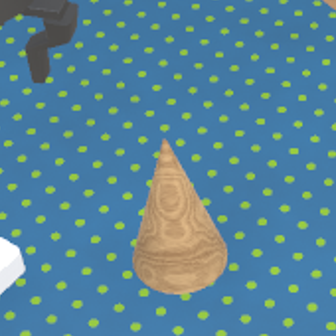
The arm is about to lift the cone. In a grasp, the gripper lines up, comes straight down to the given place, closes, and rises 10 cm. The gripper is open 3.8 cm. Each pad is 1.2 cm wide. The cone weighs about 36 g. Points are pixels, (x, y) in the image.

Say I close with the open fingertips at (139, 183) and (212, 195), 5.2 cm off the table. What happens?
It's held firmly, and lifts cleanly.
